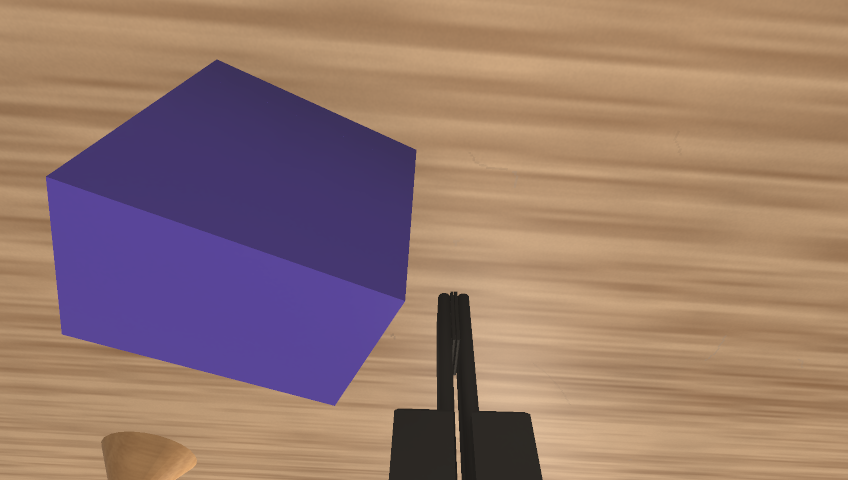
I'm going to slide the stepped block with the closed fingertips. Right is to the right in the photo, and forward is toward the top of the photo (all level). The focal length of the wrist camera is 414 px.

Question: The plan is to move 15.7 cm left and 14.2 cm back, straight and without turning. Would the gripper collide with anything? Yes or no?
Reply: Yes

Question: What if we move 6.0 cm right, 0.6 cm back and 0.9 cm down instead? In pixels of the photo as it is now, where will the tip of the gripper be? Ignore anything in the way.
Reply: (613, 303)

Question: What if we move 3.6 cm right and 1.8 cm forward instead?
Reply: (569, 273)

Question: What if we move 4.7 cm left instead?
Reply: (314, 307)
